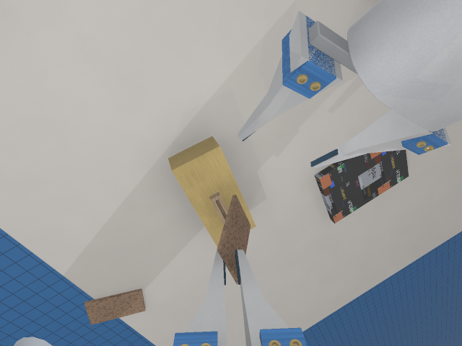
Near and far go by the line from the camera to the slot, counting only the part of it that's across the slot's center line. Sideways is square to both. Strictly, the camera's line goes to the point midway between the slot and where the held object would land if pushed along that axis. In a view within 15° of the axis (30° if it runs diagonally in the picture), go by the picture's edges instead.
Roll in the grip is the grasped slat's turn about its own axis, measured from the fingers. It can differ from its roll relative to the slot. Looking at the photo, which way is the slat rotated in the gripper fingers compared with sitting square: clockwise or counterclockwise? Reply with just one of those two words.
counterclockwise
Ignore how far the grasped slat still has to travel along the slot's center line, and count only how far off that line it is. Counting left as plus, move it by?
14.6 mm
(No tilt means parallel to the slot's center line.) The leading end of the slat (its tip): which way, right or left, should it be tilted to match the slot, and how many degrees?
Left, 28.1°
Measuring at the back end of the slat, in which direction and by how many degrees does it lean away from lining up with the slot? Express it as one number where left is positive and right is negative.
+28.1°
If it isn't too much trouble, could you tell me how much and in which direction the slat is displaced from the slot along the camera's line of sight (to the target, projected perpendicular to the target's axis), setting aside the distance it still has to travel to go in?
12.9 mm toward the camera
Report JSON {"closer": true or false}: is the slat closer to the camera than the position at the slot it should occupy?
{"closer": true}
